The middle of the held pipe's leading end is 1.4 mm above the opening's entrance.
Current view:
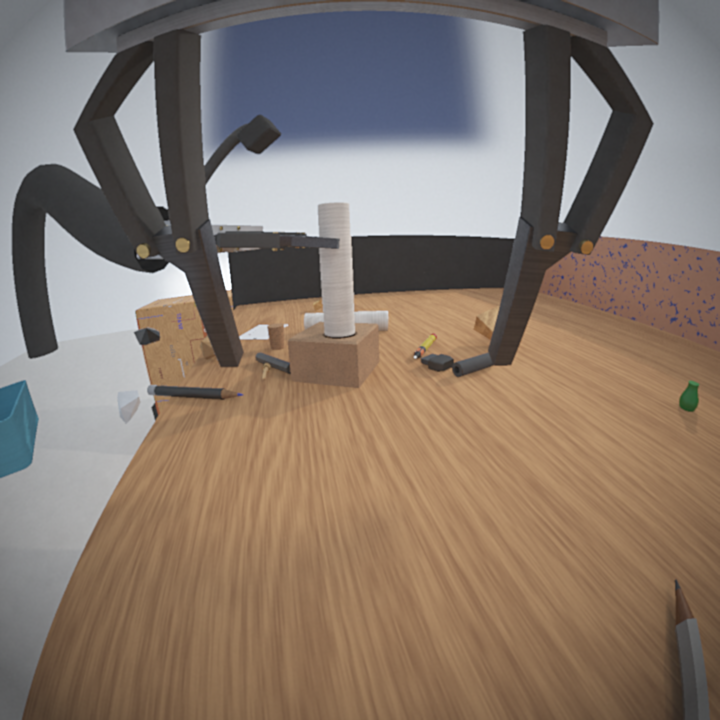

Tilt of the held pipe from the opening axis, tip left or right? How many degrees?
0 degrees

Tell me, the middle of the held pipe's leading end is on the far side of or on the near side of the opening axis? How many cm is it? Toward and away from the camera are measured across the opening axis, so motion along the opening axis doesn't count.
Unclear from this view: somewhere between 0.40 cm to the near side and 1.20 cm to the far side. A closer look or another angle would help.
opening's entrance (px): [340, 333]
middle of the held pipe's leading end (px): [339, 332]
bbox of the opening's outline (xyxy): [324, 330, 355, 338]
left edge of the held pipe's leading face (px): [324, 333]
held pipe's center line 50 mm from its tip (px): [336, 280]
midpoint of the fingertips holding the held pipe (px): [343, 243]
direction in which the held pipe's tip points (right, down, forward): [0.04, 0.94, 0.33]
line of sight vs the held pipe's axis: 75 degrees
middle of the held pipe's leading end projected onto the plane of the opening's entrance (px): [339, 334]
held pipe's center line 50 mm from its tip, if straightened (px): [336, 280]
